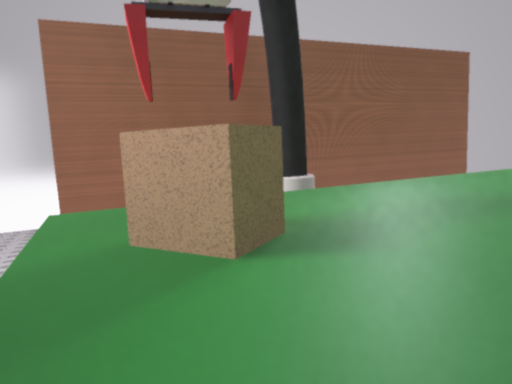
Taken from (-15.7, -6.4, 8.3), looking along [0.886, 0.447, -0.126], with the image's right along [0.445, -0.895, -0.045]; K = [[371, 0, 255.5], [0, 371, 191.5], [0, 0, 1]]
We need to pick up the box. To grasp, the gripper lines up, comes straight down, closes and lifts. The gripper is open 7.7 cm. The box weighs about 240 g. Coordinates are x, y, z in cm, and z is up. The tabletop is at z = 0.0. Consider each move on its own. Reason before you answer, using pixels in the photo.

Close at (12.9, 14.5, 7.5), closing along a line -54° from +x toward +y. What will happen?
Open fingertips: (150, 158) and (234, 154)
Their height above the table: 7.5 cm
Way in: a finger hits the box at (234, 129).
Answer: A finger hits the box on the way in.

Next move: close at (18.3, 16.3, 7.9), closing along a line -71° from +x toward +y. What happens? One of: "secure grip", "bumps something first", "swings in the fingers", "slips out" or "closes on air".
Open fingertips: (175, 152) and (244, 149)
Their height above the table: 7.9 cm
Way in: clear.
Between the pads: nothing. They close 0.7 cm to the side of it.
Answer: closes on air
